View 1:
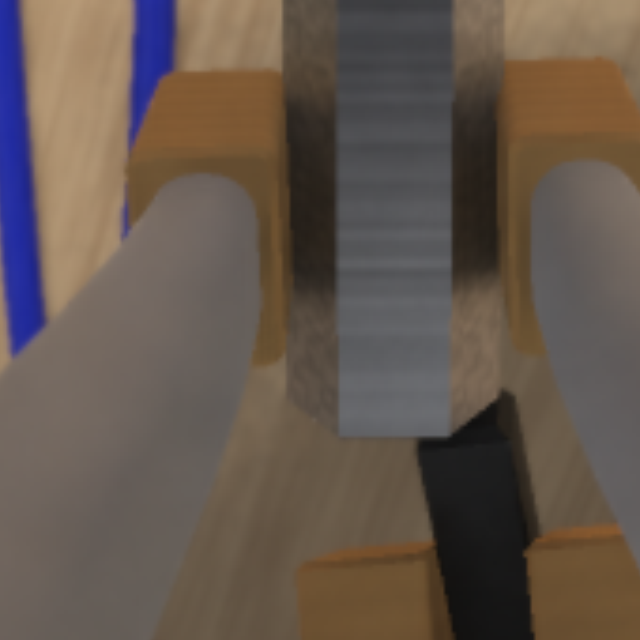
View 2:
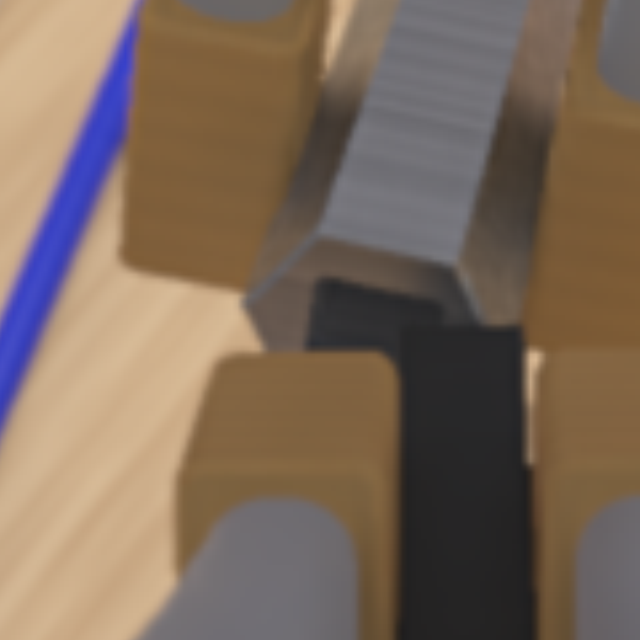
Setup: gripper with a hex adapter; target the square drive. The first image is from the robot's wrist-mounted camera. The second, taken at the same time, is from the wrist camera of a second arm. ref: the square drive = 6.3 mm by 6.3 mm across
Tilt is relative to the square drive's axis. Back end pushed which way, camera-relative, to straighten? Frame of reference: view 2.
Toward the camera.
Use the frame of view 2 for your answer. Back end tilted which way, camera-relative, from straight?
Away from the camera.
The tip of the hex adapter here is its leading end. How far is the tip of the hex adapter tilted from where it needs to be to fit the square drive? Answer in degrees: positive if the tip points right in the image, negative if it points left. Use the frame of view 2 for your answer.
-10.1°
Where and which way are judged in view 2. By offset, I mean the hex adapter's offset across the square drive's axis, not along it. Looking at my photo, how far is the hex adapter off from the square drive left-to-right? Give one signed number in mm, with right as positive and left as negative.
-4.6 mm
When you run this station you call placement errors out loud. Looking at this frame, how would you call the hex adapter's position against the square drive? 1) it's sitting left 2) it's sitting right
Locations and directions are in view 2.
1
